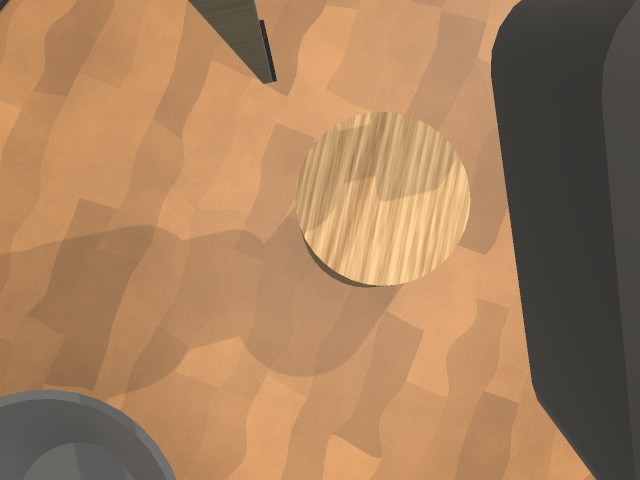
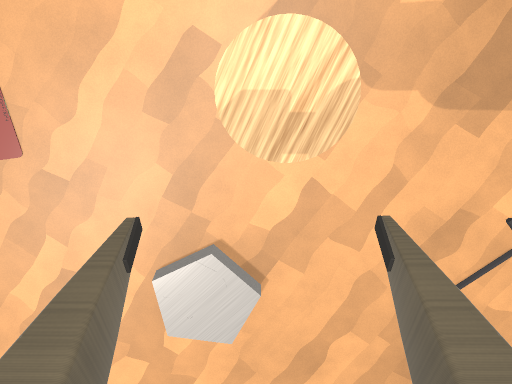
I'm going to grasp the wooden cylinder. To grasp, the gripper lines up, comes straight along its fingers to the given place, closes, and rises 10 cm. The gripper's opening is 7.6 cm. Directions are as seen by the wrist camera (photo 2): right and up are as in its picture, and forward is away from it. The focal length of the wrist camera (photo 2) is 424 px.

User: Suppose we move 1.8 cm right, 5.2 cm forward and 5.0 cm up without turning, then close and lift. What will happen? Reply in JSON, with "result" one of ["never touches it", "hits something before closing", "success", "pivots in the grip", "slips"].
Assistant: {"result": "success"}

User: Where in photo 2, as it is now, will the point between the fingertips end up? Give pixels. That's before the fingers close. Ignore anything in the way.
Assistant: [298, 102]

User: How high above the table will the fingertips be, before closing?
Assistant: 6.0 cm

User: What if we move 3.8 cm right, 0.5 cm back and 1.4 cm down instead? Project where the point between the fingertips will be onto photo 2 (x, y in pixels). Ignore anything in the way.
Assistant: [381, 268]

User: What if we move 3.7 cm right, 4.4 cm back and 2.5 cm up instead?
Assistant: [427, 123]
